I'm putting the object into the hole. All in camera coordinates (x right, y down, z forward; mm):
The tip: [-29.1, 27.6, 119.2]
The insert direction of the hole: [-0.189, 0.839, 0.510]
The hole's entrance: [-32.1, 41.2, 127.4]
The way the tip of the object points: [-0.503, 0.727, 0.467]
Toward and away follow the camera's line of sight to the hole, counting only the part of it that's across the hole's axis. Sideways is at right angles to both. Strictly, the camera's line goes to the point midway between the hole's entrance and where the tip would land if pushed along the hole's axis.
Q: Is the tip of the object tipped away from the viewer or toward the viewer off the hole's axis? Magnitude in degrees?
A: 4 degrees away

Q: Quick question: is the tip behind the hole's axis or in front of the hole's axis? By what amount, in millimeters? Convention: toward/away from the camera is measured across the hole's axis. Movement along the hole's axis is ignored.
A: 0.0 mm

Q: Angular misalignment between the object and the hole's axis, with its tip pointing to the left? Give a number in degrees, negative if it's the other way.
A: 19
